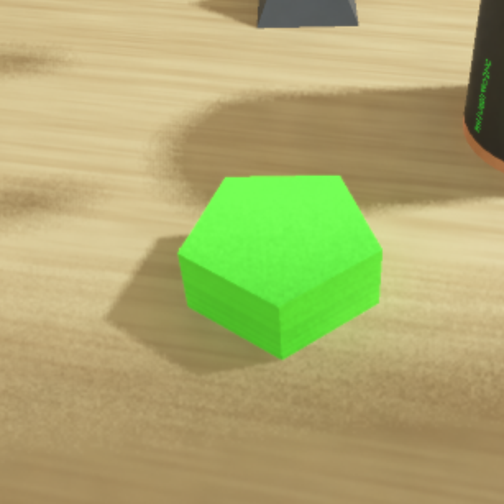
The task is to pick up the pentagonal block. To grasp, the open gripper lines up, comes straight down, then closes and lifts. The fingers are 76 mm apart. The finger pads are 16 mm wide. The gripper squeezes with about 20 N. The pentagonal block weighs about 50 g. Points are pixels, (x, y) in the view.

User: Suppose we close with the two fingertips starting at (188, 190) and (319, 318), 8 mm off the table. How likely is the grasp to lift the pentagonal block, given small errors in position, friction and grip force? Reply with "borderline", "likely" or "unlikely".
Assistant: borderline
